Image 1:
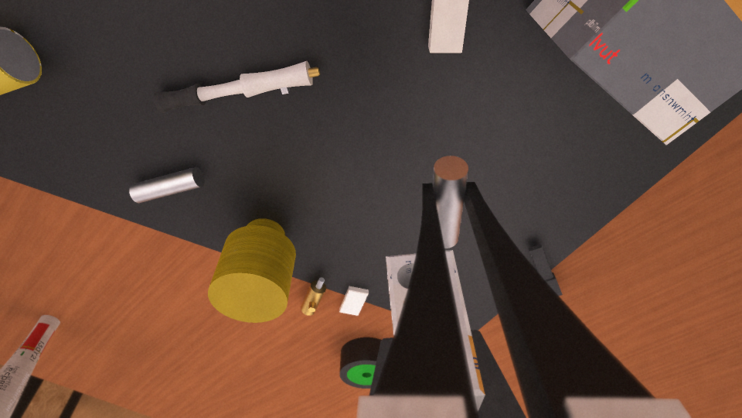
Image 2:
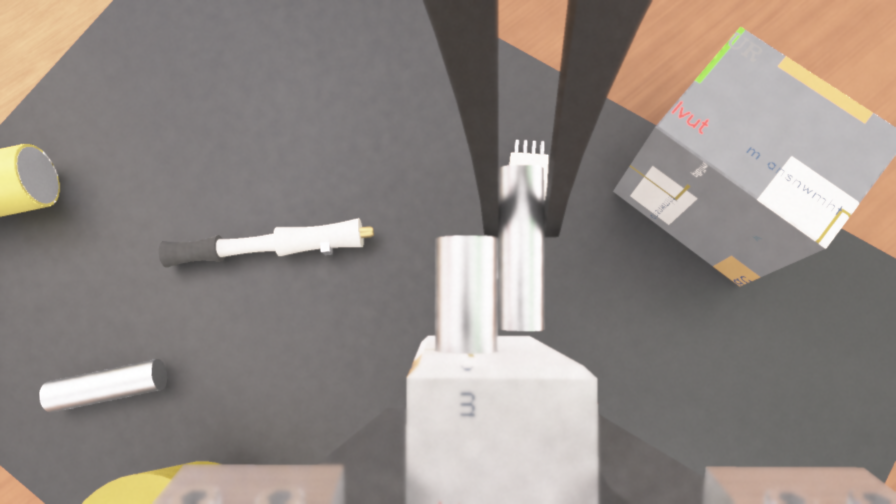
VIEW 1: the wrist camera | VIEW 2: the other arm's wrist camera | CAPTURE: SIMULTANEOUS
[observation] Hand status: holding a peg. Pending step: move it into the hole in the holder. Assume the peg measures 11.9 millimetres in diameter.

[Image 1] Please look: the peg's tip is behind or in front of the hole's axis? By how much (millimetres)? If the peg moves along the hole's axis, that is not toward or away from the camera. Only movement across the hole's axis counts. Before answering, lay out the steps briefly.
Image 1: tip at (444, 236), hole at (412, 276)
Image 2: tip at (521, 329), hole at (462, 339)
Let g be the gap along the axis, d the offset away from image 1's camera, and s the offset to the right in image 1
s ≈ 12.4 mm
In image 1 it looks 16.7 mm out along the axis: 0.5 g + 0.86 d - 0.06 s = 16.7
In image 2 it looks 2.8 mm out along the axis: 1.0 g + 0.08 d - 0.01 s = 2.8
Solving: g = 1.4 mm, d = 19.5 mm
=> 19.5 mm behind
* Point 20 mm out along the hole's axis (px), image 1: (412, 248)
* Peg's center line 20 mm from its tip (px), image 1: (447, 207)
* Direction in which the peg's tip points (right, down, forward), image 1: [0.08, 0.62, 0.78]
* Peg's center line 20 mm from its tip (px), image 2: (521, 252)
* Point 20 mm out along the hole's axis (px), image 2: (462, 253)
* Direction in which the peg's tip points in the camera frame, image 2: [-0.01, 1.00, -0.06]
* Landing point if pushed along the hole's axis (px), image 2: (521, 334)
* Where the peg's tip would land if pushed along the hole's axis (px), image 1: (444, 238)
